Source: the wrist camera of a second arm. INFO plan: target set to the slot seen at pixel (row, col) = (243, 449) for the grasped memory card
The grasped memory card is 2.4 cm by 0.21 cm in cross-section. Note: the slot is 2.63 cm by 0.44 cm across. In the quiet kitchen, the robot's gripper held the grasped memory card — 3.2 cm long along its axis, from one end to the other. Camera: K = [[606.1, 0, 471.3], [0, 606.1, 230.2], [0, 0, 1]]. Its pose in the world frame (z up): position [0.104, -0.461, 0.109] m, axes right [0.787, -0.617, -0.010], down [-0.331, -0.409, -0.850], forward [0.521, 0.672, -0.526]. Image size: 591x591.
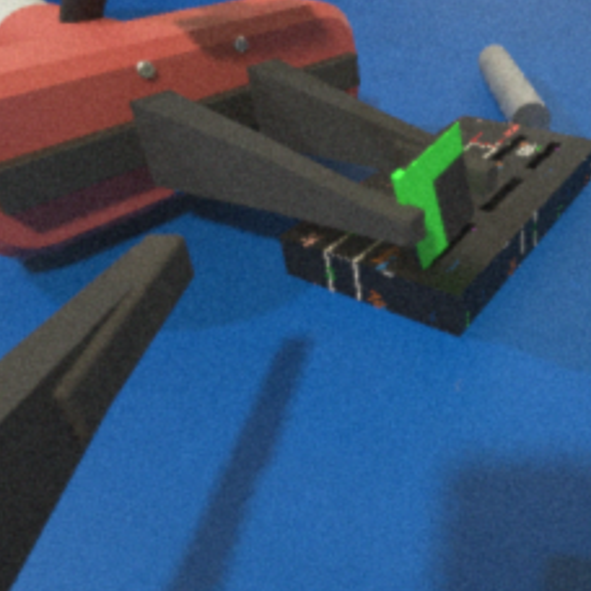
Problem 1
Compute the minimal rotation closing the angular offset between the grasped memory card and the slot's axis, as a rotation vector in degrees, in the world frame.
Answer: [-5, 13, 0]
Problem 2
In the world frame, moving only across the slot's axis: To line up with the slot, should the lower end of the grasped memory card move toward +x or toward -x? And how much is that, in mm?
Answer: 3.6 mm +x
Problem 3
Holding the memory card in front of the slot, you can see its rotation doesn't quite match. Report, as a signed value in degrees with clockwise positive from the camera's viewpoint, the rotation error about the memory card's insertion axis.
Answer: +7 degrees
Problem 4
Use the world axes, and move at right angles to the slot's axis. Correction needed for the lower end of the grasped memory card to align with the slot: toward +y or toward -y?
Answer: +y
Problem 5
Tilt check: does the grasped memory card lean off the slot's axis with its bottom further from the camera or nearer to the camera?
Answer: Further
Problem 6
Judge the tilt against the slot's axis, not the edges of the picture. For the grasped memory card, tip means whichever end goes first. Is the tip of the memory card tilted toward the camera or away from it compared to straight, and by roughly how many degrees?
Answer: Away from the camera, 12°
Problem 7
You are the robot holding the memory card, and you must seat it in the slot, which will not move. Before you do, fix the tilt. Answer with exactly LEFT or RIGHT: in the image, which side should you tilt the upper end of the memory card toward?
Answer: RIGHT
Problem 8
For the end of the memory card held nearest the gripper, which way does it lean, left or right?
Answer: left
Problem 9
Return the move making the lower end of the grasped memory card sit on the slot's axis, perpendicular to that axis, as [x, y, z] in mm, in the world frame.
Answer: [3.6, 4.2, 0.0]
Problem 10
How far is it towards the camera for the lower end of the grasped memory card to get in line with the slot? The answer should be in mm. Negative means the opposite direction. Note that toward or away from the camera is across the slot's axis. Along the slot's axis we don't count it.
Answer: -5.5
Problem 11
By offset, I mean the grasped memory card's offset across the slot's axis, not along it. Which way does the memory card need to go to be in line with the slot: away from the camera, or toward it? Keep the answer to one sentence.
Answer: It needs to go away from the camera.
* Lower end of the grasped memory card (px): (447, 240)
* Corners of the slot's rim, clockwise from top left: (417, 264), (464, 221), (477, 224), (431, 269)
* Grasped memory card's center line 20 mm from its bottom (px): (434, 186)
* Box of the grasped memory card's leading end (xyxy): [417, 213, 474, 270]
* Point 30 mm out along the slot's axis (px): (445, 148)
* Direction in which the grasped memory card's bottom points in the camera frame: [0.13, 0.71, 0.69]
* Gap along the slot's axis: 4.5 mm
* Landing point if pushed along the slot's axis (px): (447, 254)
